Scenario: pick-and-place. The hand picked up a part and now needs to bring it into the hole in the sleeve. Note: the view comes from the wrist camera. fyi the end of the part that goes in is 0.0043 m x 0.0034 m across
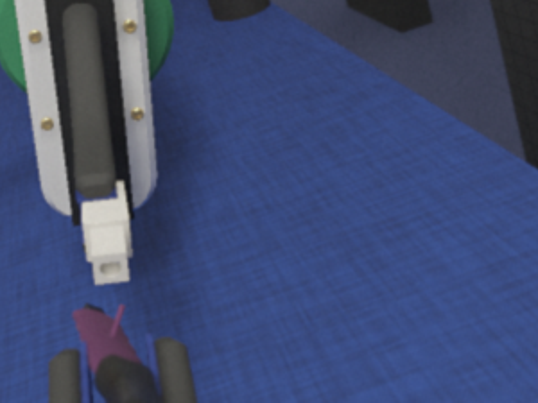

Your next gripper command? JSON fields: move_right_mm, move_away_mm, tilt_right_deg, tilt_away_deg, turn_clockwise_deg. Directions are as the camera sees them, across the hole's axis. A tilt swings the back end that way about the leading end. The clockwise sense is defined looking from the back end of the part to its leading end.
{"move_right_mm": 4.5, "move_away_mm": -1.5, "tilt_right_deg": -7, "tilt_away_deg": 29, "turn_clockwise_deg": -28}
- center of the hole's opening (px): (110, 268)
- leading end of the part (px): (92, 311)
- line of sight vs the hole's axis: 40.3 degrees
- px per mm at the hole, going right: 4.6
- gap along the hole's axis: 10 mm
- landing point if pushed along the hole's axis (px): (90, 275)
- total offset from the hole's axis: 5 mm
